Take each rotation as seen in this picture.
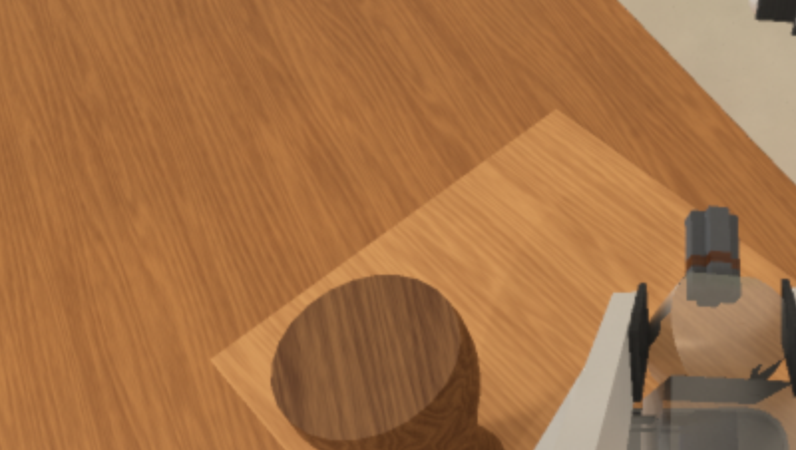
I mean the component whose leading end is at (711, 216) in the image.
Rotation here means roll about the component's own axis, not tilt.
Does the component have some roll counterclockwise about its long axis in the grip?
No
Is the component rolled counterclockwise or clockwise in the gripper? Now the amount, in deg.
18.9° clockwise
